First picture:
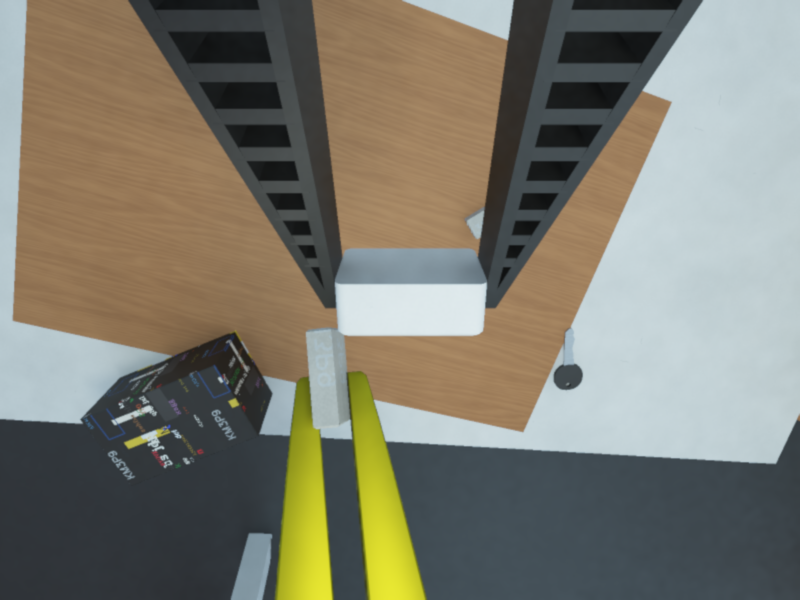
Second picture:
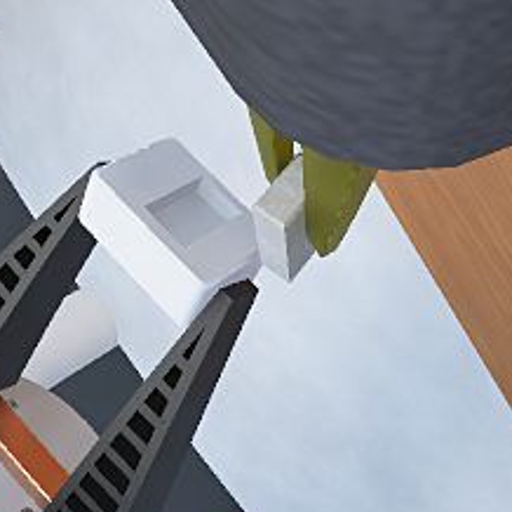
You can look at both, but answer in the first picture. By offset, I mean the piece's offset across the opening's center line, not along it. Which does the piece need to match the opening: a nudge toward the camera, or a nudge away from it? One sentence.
It needs a nudge toward the camera.
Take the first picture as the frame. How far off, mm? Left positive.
24.7 mm
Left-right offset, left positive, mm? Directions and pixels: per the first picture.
24.7 mm
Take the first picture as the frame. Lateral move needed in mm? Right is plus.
24.7 mm
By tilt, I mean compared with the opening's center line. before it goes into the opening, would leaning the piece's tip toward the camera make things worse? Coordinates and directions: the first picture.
no
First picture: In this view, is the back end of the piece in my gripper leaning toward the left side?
No
